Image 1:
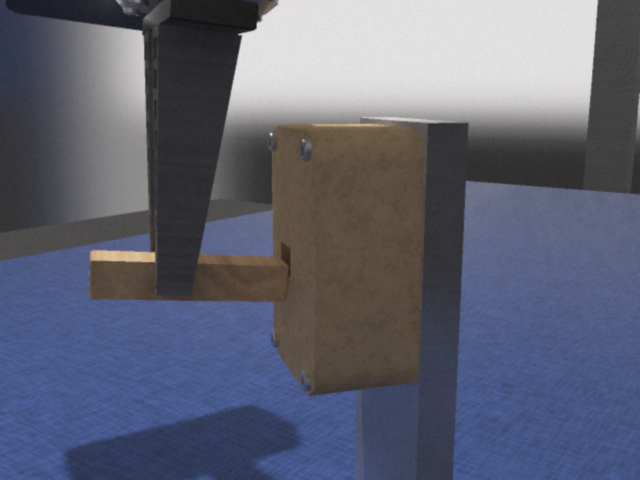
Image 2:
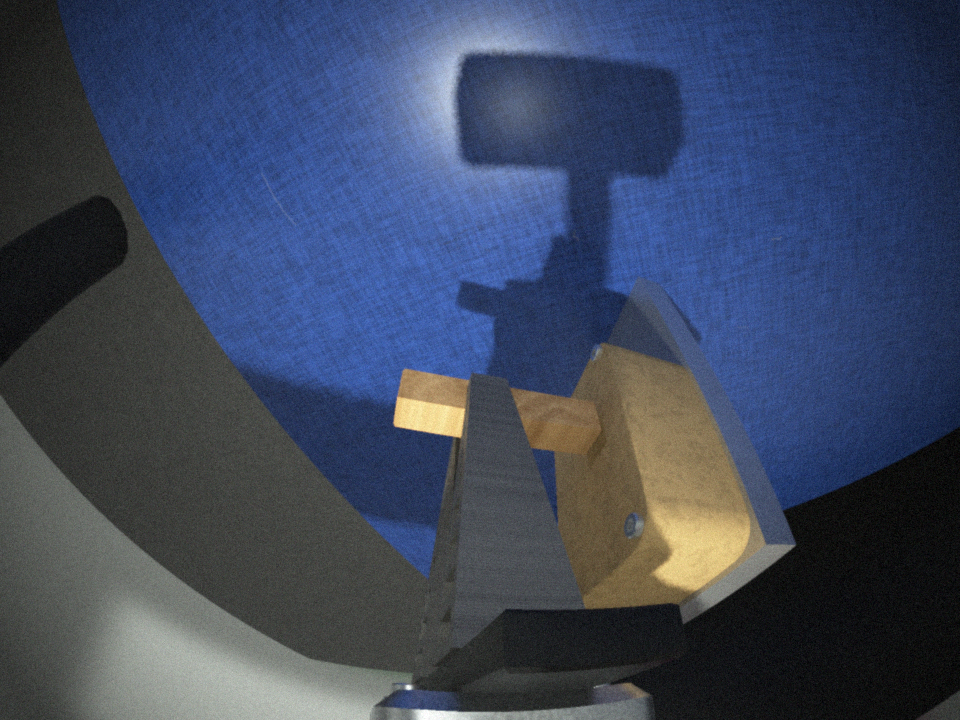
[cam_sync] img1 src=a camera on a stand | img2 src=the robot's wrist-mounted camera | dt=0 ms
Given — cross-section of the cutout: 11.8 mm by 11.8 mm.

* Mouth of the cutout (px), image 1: [285, 263]
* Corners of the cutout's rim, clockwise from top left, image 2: [601, 413], [606, 442], [589, 469], [585, 440]
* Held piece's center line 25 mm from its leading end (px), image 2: [512, 416]
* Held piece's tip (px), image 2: [591, 428]

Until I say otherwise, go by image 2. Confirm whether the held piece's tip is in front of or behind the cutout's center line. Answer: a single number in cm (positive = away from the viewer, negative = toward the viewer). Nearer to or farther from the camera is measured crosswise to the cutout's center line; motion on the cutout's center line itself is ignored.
0.4

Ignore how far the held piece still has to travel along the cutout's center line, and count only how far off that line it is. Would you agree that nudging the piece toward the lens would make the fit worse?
No
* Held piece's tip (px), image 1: [283, 279]
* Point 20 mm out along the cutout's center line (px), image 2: [531, 427]

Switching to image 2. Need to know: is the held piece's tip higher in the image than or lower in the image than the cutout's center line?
Higher
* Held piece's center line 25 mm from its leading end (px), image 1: [203, 277]
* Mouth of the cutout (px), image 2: [595, 441]
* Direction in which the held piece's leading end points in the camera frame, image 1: [0.95, 0.04, 0.31]
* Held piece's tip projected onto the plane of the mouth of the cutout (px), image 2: [593, 429]
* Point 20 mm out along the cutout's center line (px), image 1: [221, 267]
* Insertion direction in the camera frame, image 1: [0.96, -0.06, 0.29]

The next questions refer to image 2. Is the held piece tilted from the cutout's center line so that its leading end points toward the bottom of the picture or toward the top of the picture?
Up

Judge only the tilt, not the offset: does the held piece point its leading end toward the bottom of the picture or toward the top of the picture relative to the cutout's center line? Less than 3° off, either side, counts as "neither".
Up

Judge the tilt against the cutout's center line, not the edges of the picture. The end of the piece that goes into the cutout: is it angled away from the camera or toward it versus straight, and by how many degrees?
Away from the camera, 4°
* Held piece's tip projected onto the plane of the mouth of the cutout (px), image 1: [285, 279]

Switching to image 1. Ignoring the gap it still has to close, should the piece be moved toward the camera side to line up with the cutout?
Yes

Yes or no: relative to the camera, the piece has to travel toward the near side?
Yes
